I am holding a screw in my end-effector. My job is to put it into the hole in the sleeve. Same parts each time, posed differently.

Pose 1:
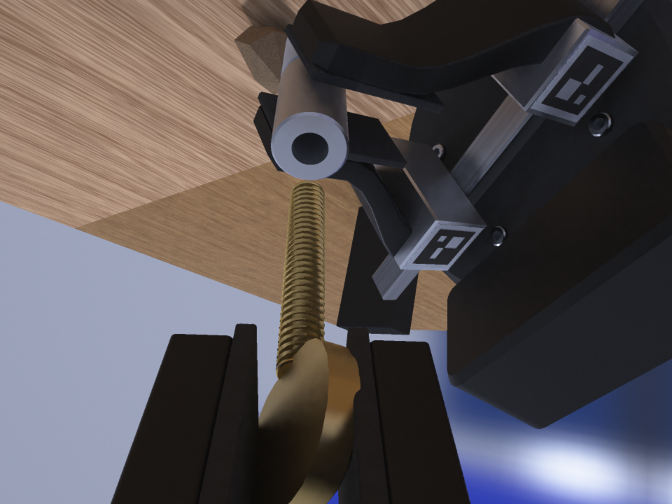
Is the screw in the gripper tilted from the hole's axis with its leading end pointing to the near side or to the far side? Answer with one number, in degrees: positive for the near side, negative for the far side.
0

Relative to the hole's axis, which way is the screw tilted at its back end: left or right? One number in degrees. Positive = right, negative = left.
0

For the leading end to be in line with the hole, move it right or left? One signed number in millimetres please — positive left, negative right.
-0.1
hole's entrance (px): (310, 149)

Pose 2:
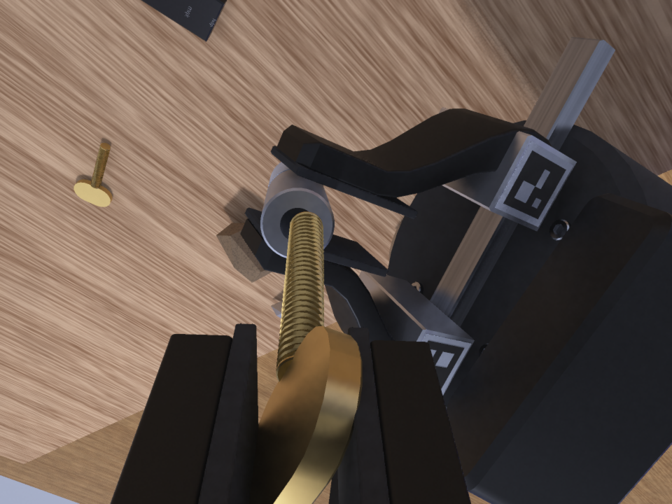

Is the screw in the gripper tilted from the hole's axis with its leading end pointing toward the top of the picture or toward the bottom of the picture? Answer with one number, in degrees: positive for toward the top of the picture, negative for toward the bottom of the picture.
15

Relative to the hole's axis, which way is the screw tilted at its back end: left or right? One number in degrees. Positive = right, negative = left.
-3

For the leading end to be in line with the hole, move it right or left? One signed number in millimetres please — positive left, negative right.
1.2
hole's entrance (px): (297, 225)

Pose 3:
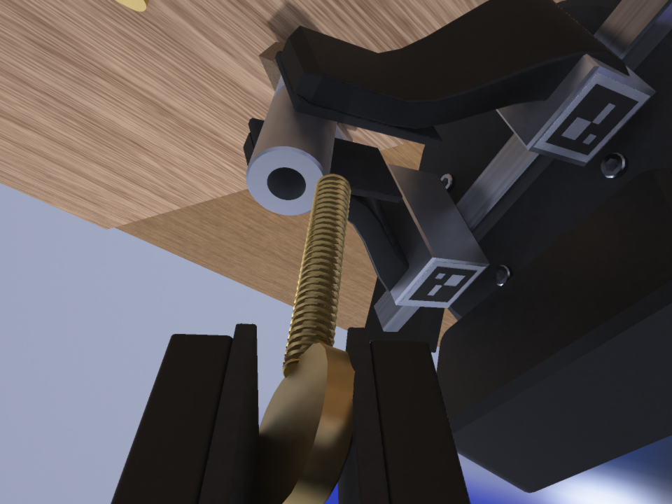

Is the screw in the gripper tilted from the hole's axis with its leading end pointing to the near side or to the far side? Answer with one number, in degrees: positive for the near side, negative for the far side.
4

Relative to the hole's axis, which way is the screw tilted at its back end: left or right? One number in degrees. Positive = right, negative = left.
0

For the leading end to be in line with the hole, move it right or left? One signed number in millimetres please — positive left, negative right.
6.8
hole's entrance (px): (286, 184)

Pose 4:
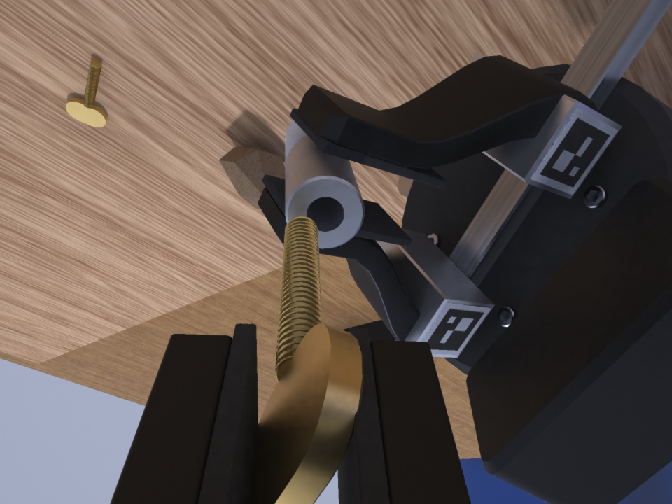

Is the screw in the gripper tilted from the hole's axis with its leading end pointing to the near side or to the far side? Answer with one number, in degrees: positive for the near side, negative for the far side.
2

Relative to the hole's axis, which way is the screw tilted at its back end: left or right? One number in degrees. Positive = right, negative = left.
-2

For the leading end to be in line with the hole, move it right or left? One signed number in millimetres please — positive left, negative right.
-3.9
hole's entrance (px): (325, 214)

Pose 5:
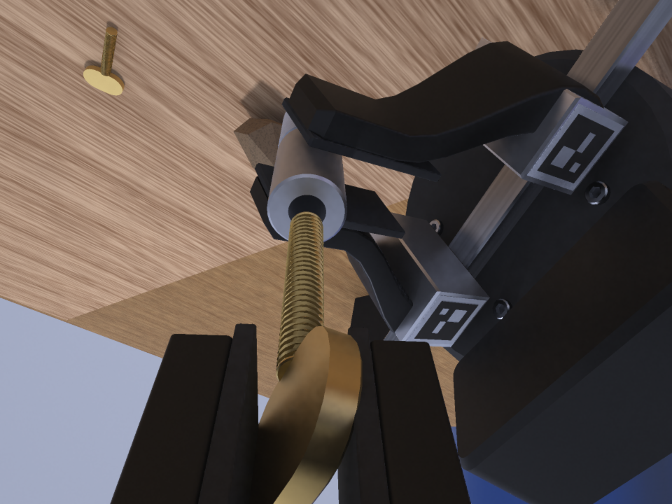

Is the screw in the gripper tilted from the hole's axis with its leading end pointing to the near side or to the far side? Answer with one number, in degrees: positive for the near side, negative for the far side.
0

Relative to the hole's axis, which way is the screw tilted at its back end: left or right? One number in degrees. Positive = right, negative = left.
0

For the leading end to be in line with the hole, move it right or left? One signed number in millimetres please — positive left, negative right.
0.0
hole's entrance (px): (307, 212)

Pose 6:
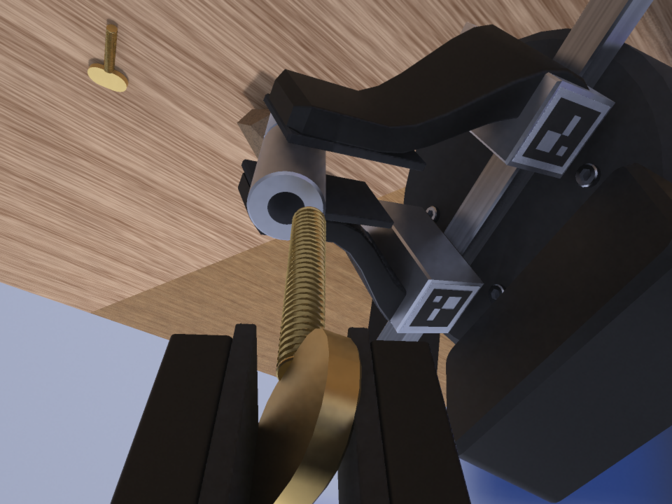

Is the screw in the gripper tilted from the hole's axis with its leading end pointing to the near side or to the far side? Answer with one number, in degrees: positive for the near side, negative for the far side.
0

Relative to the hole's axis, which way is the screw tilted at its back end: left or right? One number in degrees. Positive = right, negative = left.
0

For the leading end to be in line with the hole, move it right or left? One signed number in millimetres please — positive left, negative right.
3.6
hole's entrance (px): (286, 208)

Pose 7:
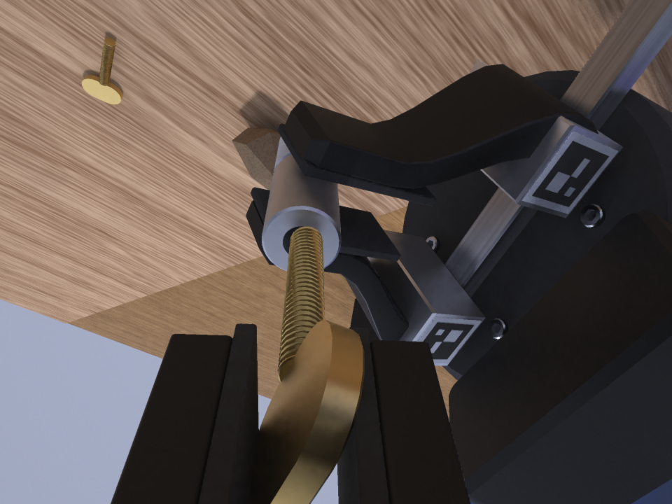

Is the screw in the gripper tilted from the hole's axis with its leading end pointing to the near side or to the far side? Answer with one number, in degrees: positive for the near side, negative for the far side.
-5

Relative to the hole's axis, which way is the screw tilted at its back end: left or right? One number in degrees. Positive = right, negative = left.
0

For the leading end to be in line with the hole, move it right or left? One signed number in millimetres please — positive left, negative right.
0.8
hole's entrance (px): (301, 242)

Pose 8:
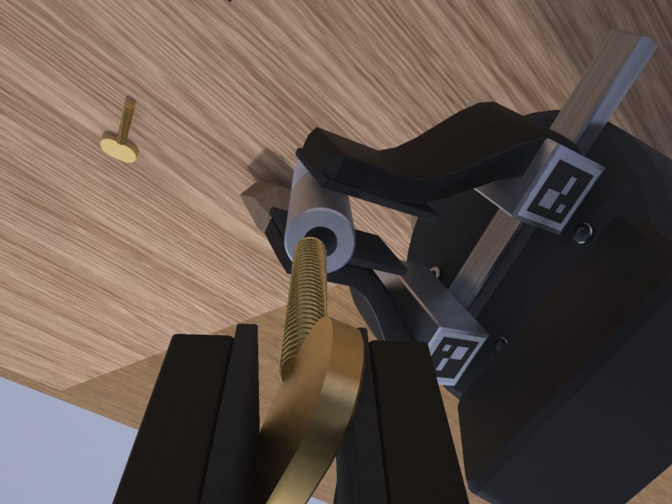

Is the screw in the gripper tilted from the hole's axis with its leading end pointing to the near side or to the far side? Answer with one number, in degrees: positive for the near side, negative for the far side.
0

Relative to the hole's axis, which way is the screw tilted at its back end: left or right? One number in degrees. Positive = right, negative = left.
-1

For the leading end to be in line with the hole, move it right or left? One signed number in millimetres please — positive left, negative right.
-1.6
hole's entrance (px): (320, 242)
